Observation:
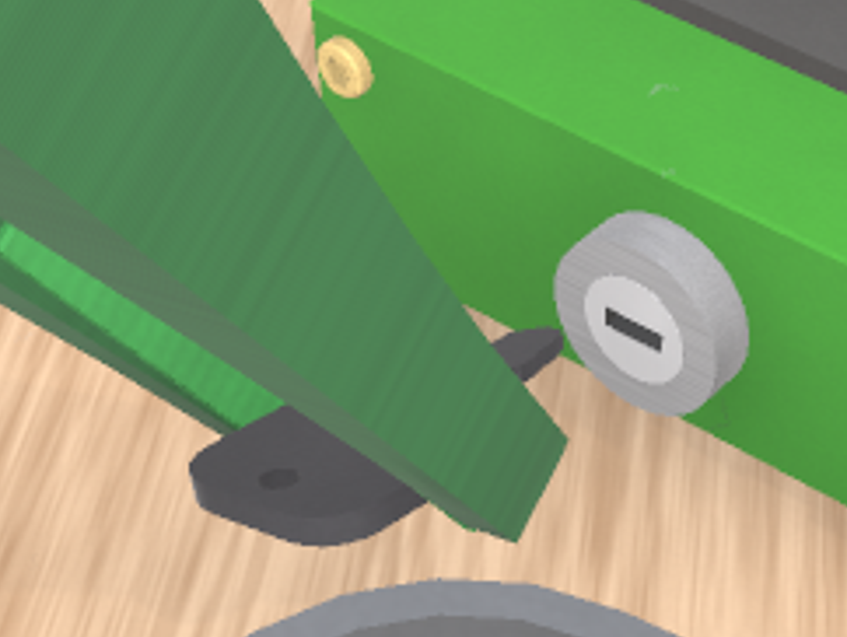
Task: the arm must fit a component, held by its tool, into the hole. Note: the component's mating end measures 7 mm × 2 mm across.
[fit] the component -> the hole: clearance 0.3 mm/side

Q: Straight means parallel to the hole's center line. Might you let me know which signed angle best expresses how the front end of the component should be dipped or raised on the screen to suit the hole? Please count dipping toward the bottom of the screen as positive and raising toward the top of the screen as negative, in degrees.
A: -7°
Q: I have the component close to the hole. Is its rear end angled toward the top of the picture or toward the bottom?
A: Top
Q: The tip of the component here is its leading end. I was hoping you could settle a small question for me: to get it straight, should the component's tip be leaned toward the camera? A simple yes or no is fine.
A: Yes
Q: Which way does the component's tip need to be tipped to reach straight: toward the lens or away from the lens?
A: Toward the lens, by 6°.
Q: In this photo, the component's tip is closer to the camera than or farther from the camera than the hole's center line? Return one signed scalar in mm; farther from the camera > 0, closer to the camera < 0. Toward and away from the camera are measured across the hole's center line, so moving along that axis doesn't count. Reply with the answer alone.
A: 4
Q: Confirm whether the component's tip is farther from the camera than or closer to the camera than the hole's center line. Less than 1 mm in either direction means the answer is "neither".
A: farther
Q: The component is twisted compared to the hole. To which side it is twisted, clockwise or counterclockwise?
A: Counterclockwise
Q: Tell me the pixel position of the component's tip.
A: (555, 337)
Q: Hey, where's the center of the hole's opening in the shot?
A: (633, 330)
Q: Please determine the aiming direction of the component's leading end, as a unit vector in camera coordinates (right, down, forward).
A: [0.56, -0.48, 0.67]
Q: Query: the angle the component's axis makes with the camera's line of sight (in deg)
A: 48°
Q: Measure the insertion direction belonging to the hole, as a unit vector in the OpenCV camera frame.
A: [0.56, -0.60, 0.57]
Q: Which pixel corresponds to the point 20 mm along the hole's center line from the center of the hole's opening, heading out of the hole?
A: (513, 431)
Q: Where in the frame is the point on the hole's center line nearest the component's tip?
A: (602, 356)
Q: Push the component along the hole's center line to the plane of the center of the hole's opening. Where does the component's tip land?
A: (587, 311)
